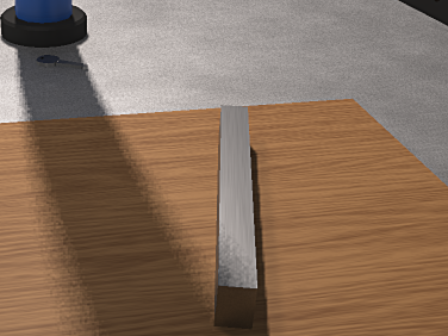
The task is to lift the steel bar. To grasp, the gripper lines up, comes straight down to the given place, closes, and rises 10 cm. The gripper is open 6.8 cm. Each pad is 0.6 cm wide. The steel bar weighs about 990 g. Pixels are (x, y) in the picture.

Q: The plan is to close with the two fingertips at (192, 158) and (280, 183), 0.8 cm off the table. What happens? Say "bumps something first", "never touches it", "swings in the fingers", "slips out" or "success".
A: swings in the fingers
